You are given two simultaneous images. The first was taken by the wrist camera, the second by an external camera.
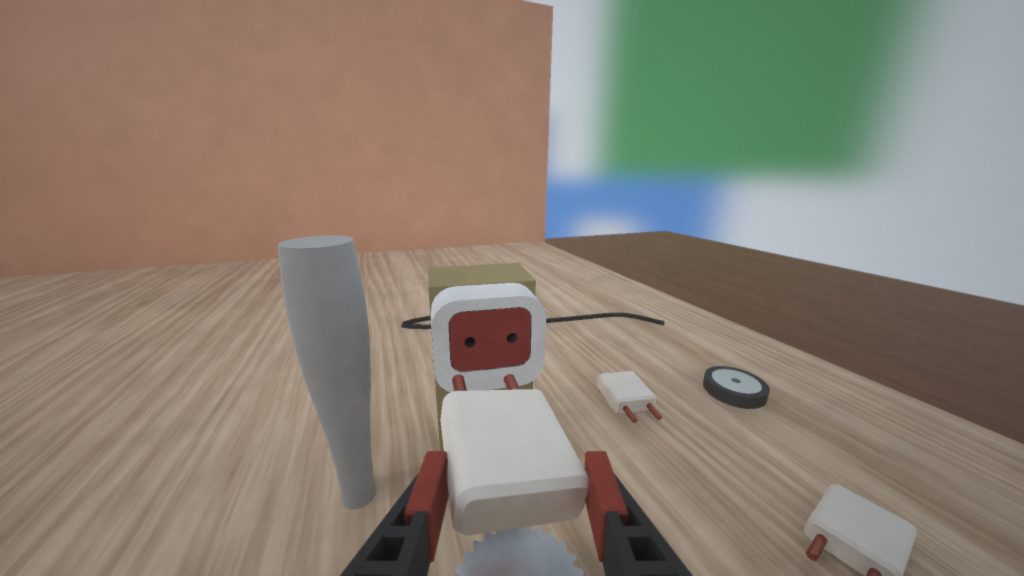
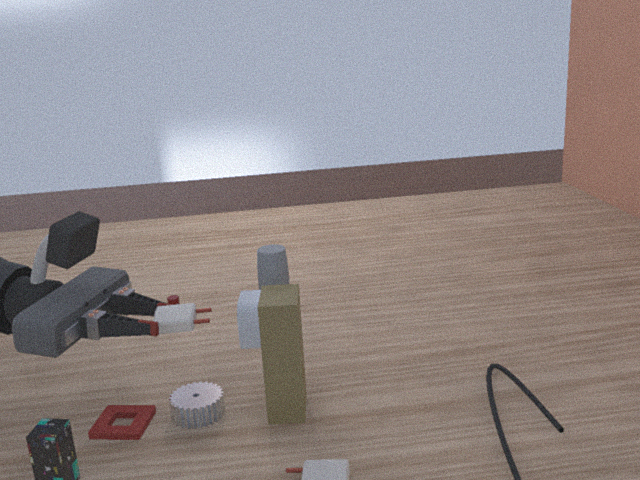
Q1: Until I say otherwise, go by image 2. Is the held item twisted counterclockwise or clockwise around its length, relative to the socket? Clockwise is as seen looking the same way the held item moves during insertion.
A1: Clockwise

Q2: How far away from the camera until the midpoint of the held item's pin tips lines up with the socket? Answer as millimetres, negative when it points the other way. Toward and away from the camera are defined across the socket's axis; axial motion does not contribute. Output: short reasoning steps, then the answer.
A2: Image 2: tip at (210, 315), socket at (241, 316)
Image 1: tip at (483, 378), socket at (491, 340)
Let g be the gap along the axis, d the offset away from image 2's camera, and s the offset downward in image 2
s ≈ -3.3 mm
In image 2 it looks 28.6 mm out along the axis: 0.99 g - 0.13 d = 28.6
In image 1 it looks -7.4 mm across the axis (right is positive): -0.99 d + 0.11 s = -7.4
Solving: g = 29.8 mm, d = 7.1 mm
Final answer: -7.1

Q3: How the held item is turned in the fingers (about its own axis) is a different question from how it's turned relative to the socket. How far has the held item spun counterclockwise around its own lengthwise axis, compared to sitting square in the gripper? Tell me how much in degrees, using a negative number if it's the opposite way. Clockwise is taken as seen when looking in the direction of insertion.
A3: -10

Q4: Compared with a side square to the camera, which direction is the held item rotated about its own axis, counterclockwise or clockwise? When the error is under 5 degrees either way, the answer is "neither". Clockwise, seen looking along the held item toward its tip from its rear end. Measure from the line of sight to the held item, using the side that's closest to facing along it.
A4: Clockwise

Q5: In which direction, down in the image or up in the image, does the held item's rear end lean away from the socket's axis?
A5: Down

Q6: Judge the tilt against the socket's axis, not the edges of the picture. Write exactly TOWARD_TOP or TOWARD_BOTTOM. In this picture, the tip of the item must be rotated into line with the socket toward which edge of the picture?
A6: TOWARD_BOTTOM

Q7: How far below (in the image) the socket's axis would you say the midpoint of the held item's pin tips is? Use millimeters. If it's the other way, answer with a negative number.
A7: -3.3

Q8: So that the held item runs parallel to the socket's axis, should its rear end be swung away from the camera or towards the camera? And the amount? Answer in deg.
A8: Away, 1 degree

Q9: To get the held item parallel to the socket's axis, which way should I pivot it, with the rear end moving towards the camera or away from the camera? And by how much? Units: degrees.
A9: Away, 1 degree
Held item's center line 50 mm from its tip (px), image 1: (522, 498)
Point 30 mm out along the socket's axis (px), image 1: (505, 376)
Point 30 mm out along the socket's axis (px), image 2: (209, 318)
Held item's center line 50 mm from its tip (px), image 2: (158, 320)
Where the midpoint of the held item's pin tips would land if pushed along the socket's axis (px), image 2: (241, 313)
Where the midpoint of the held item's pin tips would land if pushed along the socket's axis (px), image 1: (473, 341)
